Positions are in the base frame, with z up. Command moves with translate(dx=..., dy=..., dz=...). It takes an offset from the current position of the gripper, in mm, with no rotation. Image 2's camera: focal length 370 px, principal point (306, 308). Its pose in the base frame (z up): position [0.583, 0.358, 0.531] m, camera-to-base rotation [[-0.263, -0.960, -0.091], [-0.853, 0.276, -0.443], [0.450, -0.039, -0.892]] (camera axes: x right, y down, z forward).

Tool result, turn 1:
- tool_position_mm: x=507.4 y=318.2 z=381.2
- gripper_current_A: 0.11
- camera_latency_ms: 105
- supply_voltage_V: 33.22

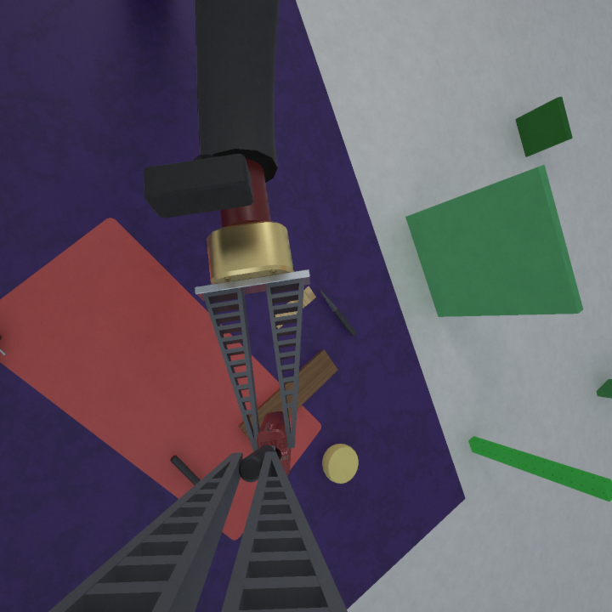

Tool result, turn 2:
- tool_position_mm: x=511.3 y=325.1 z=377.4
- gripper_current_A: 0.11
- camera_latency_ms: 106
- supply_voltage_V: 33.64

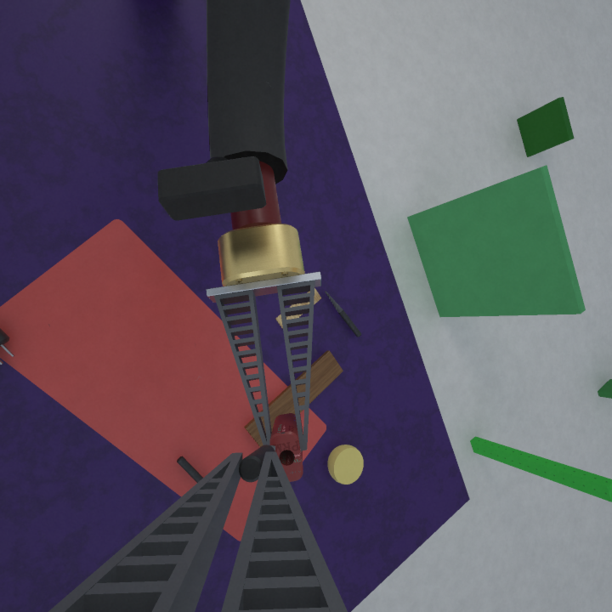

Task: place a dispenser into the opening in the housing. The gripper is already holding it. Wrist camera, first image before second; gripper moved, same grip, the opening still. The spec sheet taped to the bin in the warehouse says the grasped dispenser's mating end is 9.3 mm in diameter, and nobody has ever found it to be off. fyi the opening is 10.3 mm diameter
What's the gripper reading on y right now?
325.1 mm
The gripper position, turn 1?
x=507.4 y=318.2 z=381.2
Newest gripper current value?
0.11 A
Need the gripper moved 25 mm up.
translate(dx=0.0, dy=0.0, dz=25.0)
